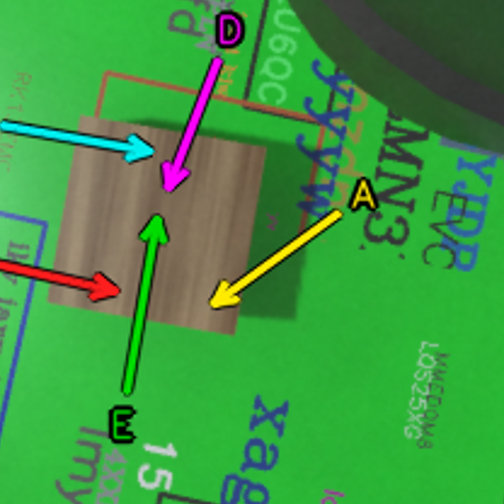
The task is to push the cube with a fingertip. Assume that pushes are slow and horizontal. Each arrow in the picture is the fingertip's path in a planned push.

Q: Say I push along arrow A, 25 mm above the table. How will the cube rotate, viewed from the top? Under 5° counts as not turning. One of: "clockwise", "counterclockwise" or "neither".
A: clockwise
